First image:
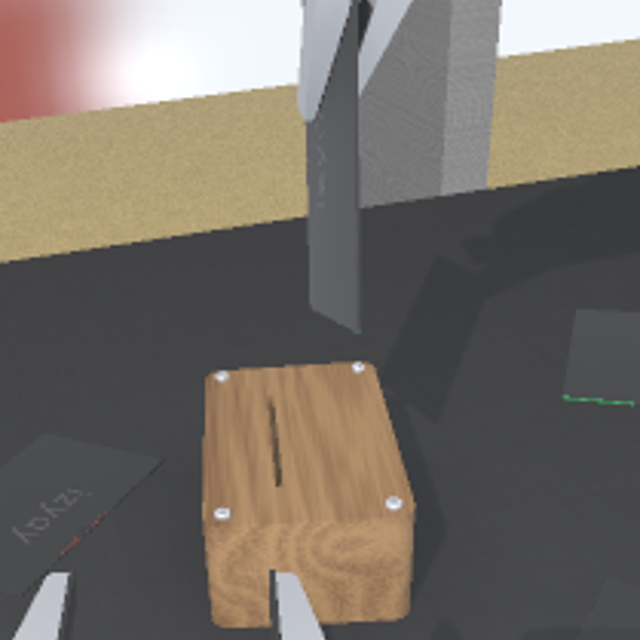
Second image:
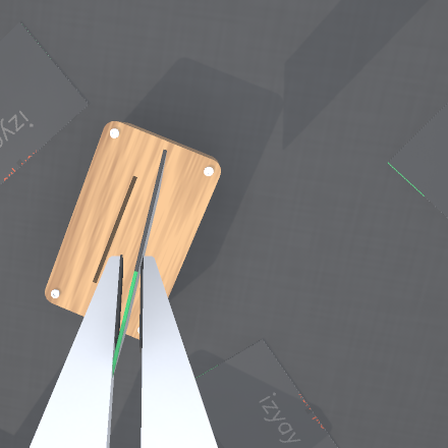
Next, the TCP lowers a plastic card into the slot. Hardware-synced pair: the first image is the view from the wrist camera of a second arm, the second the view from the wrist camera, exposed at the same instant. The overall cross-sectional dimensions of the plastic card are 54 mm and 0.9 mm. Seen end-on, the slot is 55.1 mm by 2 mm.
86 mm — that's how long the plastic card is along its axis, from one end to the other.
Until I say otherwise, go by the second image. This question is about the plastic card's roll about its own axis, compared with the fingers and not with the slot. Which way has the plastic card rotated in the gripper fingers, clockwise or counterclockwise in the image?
Clockwise
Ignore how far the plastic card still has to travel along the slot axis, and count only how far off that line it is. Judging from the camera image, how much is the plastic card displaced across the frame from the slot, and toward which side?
17.6 mm toward the right
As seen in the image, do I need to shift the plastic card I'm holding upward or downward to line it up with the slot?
upward
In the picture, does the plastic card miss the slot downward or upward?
It misses downward in the picture.
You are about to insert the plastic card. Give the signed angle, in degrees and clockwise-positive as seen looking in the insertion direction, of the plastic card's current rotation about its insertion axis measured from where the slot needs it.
-9°
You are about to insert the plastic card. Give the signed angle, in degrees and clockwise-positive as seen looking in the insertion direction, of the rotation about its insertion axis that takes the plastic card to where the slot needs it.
+9°
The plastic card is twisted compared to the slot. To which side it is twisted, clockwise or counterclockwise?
Counterclockwise
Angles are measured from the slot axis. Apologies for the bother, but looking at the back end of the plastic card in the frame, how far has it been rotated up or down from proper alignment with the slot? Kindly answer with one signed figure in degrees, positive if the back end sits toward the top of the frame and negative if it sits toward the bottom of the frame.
+14°
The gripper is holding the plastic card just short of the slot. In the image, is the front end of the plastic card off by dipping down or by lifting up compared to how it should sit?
down
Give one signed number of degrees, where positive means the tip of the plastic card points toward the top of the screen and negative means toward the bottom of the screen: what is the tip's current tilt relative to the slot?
-14
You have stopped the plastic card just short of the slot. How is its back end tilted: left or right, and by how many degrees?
Right, 6°
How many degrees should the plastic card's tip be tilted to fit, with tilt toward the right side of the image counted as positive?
6°
